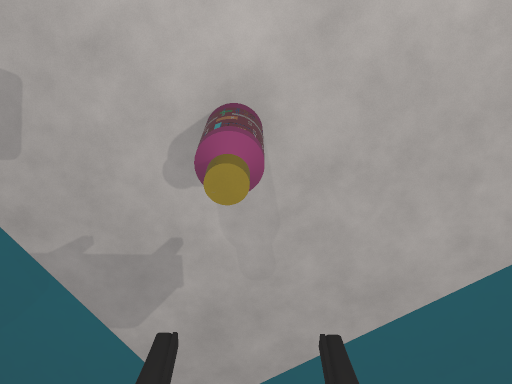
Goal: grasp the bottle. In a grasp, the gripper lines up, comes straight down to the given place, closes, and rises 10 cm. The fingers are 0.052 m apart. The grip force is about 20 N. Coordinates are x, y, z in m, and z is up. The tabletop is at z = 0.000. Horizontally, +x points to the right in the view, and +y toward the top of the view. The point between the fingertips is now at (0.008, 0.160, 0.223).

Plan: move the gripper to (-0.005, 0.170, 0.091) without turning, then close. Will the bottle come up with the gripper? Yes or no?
Yes

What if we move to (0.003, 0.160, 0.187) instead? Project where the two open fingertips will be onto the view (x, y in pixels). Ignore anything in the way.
(182, 277) and (298, 279)
